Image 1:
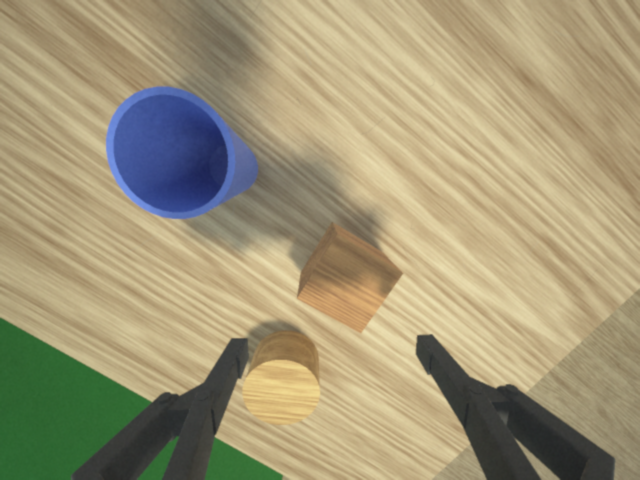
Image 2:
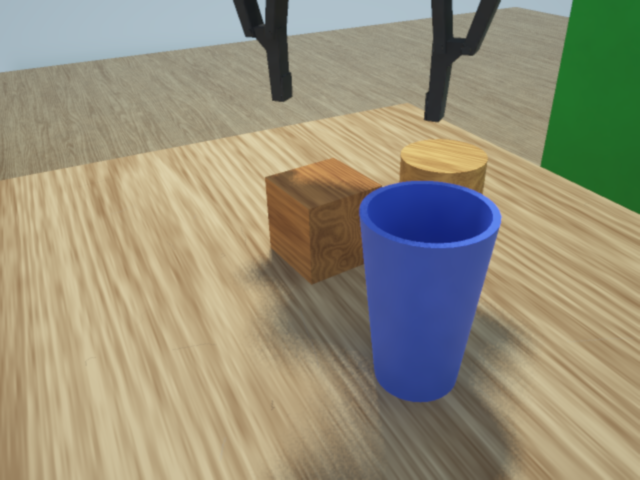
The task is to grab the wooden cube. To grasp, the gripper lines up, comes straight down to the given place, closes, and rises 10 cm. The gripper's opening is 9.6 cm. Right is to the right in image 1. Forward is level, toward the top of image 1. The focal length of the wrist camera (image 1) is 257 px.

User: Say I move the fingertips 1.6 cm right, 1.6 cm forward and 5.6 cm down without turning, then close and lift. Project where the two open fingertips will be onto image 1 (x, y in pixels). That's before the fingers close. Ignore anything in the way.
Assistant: [286, 283] and [410, 281]

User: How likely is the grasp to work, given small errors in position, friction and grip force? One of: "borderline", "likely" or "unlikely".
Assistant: likely
